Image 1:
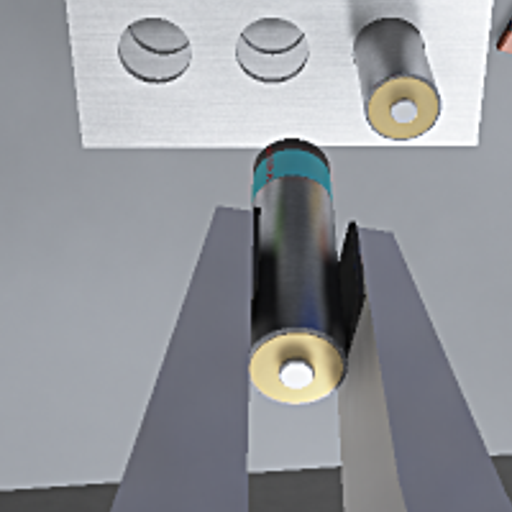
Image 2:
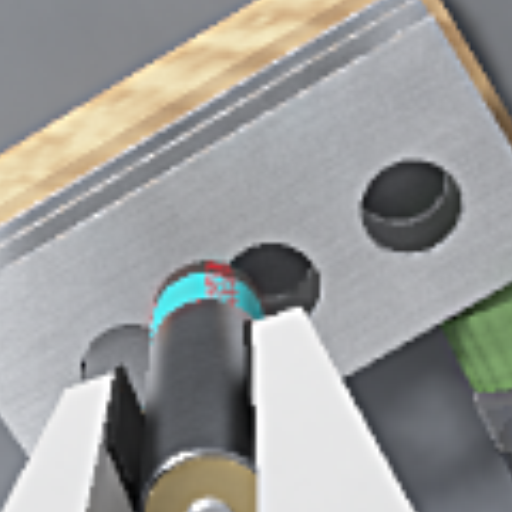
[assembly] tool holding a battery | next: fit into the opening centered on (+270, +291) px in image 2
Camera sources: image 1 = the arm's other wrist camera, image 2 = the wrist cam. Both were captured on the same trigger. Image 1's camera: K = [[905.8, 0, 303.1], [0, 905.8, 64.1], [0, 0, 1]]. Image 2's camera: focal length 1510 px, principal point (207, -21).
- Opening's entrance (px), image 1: (272, 51)
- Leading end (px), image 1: (291, 169)
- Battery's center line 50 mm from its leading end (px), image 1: (296, 369)
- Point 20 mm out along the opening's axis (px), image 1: (271, 97)
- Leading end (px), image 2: (207, 311)
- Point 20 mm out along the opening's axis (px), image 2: (277, 349)
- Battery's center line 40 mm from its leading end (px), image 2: (209, 467)
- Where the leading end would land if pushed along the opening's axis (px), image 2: (207, 238)
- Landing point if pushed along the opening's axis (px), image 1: (289, 101)

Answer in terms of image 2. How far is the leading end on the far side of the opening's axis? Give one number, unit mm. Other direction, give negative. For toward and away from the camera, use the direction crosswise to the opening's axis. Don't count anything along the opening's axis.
-8.9

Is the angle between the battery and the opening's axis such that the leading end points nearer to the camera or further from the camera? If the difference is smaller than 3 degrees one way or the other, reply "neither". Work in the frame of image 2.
neither

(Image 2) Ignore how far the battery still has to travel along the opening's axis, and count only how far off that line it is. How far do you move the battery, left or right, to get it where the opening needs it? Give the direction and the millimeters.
8.9 mm right

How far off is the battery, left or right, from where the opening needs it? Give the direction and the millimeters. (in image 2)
8.9 mm left

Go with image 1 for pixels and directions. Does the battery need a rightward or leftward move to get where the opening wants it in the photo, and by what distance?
Leftward, 3.7 mm

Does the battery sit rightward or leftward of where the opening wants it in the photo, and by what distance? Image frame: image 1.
Rightward, 3.7 mm
